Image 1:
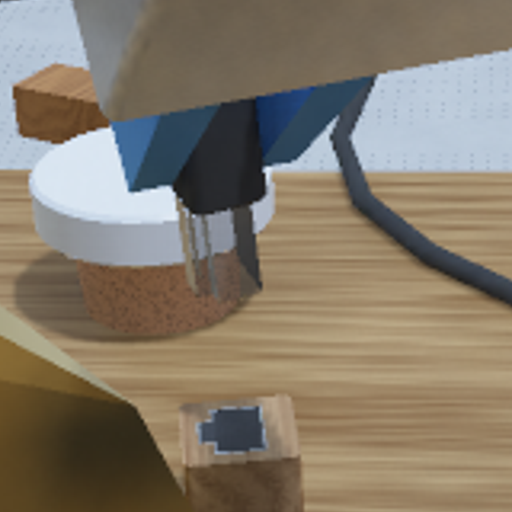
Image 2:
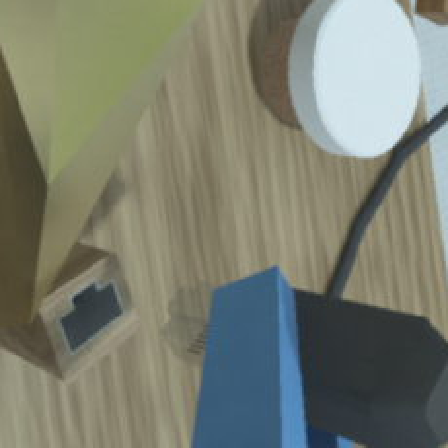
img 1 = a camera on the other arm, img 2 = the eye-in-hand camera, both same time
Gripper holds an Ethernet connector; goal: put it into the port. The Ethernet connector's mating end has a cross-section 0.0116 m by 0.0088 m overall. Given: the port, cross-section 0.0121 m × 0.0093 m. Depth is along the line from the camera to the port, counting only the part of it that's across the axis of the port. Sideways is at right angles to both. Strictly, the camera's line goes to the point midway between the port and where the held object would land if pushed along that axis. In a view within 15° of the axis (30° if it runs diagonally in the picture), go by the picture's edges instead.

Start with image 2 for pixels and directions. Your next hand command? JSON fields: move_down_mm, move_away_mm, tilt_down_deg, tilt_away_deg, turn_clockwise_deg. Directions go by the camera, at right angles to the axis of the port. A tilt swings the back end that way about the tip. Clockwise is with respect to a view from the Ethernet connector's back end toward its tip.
{"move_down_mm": 5.4, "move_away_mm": -5.0, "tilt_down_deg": 2, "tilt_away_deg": 3, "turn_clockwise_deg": 14}
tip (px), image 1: (228, 282)
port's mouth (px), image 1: (238, 429)
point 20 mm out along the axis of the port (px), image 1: (229, 310)
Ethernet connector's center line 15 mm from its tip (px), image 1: (215, 189)
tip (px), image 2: (189, 319)
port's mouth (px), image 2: (92, 316)
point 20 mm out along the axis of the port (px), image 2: (155, 342)
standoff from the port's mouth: 20.8 mm
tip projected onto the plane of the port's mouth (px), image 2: (123, 295)
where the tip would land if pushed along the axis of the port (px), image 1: (237, 404)
